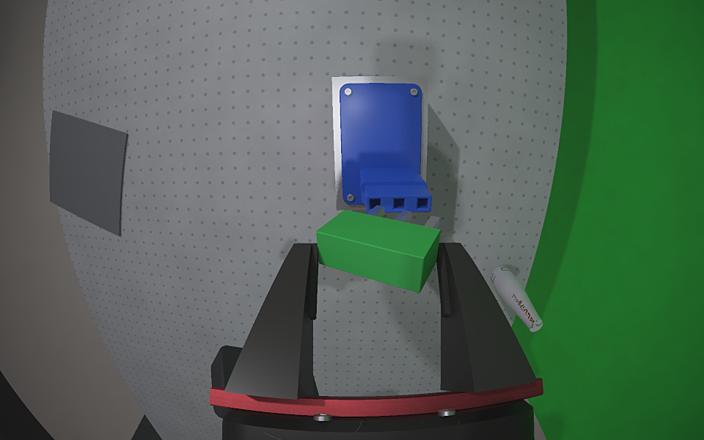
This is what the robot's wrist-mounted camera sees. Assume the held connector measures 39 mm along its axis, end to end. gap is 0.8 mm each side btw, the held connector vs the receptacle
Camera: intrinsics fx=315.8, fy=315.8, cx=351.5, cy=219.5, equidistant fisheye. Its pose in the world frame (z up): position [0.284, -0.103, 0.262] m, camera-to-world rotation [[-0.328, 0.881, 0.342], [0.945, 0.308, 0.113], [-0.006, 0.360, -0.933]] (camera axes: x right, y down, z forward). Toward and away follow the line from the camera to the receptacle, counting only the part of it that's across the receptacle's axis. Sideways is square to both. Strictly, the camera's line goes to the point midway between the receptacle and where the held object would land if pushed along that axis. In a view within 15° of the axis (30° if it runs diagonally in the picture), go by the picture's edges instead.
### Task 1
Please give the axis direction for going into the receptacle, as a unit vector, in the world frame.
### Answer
[0.00, 0.00, -1.00]

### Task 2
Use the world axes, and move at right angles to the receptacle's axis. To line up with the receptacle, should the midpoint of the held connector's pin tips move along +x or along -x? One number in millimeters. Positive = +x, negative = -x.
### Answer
4

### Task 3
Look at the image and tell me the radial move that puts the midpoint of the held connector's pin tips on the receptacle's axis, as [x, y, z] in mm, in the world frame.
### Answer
[3.7, 1.9, 0.0]

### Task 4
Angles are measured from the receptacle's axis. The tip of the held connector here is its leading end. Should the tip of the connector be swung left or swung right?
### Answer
It should be swung left.

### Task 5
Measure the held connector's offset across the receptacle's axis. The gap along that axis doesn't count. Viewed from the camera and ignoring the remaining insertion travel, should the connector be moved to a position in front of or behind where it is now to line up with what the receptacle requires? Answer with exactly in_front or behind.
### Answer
behind

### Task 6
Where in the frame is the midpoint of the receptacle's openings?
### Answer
[399, 204]

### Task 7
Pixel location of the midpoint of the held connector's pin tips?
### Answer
[407, 214]

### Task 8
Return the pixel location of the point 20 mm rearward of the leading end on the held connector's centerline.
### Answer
[388, 235]

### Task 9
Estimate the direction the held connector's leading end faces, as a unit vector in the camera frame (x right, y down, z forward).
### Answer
[0.48, -0.39, 0.79]

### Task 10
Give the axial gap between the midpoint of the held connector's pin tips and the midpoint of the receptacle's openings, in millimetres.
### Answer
26

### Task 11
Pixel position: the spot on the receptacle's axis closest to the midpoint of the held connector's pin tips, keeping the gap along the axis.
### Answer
[407, 224]

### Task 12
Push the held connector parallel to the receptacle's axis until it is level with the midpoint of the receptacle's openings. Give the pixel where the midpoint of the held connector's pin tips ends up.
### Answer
[398, 196]
